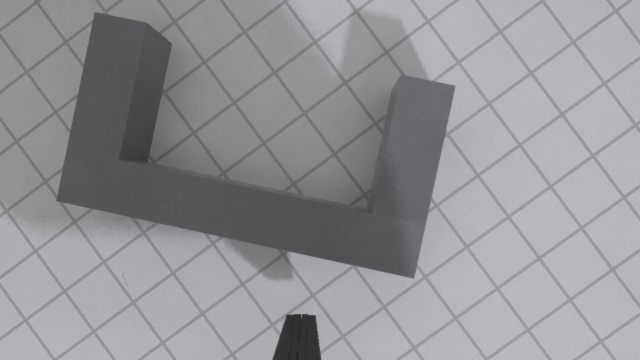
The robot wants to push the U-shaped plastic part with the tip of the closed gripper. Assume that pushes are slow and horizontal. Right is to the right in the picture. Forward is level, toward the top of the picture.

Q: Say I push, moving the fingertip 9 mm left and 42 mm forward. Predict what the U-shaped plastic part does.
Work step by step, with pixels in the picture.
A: The push goes from (301, 322) to (275, 194).
In the picture, it goes mostly up.
The center of mass is at (253, 172).
The push's line passes right of the center of mass.
Pushing up, right of the center of mass, turns it counterclockwise.
Answer: It slides, and turns counterclockwise by about 10° (seen from above).

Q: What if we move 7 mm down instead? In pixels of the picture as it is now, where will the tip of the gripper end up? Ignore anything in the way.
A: (303, 315)

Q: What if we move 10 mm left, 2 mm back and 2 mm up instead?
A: (271, 329)

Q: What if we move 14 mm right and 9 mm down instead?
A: (344, 314)

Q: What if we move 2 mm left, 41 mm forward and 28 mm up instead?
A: (287, 205)
